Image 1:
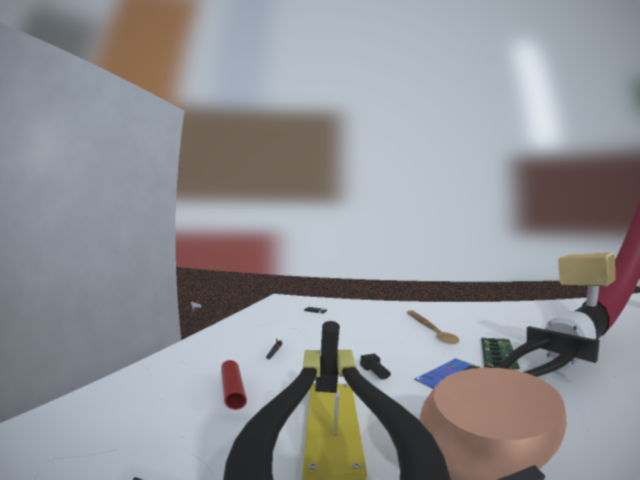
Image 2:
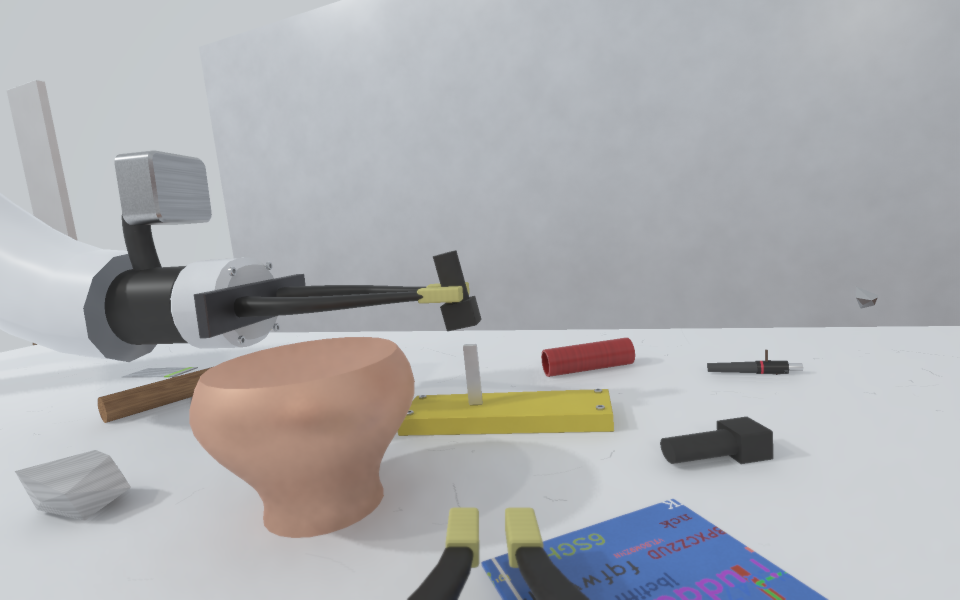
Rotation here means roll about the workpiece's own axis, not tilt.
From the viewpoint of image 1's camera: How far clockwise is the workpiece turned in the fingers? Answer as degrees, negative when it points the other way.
4

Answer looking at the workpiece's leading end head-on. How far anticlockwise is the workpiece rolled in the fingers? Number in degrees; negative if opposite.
4

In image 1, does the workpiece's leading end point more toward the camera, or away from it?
away

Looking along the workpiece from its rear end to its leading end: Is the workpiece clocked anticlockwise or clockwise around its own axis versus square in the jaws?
clockwise

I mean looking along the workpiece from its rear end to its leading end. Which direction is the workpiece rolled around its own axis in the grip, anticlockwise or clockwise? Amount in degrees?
4 degrees clockwise
